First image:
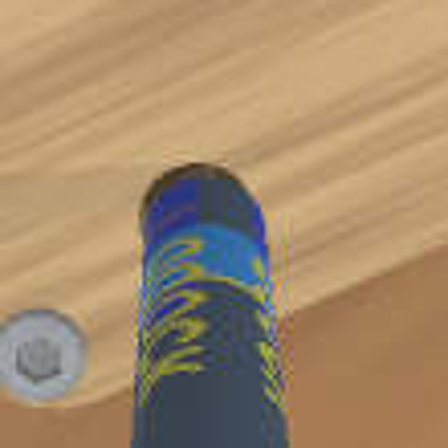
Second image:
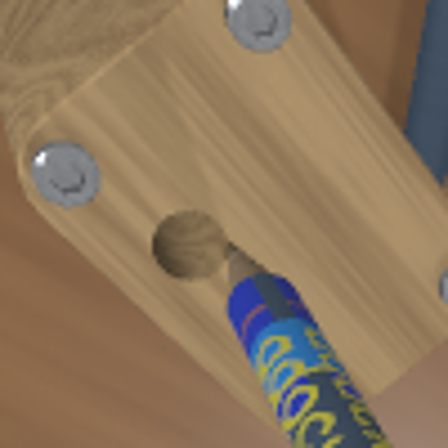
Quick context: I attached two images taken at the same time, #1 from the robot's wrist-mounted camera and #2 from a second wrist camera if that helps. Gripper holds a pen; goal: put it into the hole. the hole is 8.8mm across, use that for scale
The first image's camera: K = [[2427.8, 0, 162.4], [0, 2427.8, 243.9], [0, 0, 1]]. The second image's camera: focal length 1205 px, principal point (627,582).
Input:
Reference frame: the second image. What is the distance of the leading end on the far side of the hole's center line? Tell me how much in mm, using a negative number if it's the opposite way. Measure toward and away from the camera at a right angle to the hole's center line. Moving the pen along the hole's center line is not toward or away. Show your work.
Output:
The second image: leading end at (229,245), hole at (190,246)
The first image: leading end at (204,168), hole at (197,220)
Let g be the gap along the axis, d the offset away from the second image's camera, and s the offset to the right in the second image
s ≈ 4.1 mm
In the second image it looks 1.5 mm out along the axis: 0.41 g + 0.91 d - 0.03 s = 1.5
In the first image it looks 0.5 mm across the axis (right is positive): 0.99 d - 0.16 s = 0.5
Solving: g = 1.4 mm, d = 1.2 mm
Answer: +1.2
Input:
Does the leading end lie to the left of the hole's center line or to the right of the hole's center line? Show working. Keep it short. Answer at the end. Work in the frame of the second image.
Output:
Leading end at (229,245), hole at (190,246)
Gap along the axis ≈ 1.3 mm
Pushed straight in, it lands at (227,241)
Its miss has a component of 35.1 px right
Scale that way ≈ 8.47 px/mm
Offset = 35.1 / 8.47 = 4.1 mm
Answer: Right
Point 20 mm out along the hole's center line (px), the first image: (198,303)
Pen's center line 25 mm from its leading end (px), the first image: (206,269)
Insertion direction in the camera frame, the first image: [0.01, -0.29, 0.96]
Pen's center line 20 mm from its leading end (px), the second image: (270,318)
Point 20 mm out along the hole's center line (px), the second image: (227,320)
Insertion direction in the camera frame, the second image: [-0.44, -0.59, 0.68]
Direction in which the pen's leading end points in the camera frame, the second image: [-0.44, -0.59, 0.68]
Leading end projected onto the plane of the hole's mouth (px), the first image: (204,164)
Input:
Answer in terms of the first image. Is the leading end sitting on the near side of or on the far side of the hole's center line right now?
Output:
Near side
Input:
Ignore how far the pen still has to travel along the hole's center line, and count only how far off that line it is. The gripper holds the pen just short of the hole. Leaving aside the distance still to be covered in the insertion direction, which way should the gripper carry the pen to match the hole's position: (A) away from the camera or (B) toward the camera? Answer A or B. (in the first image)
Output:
A
